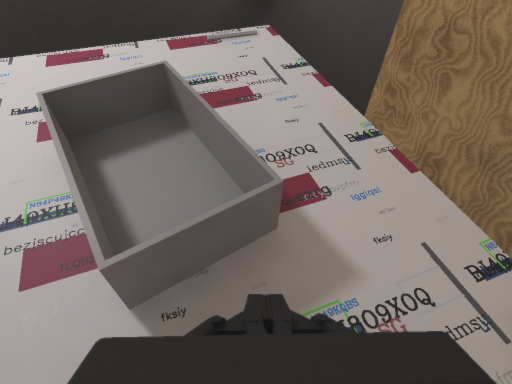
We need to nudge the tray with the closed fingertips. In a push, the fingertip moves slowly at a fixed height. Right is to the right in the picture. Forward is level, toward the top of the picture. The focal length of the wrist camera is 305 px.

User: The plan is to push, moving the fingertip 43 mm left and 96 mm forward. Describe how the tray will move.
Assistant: It slides, and turns counterclockwise by about 5° (seen from above).
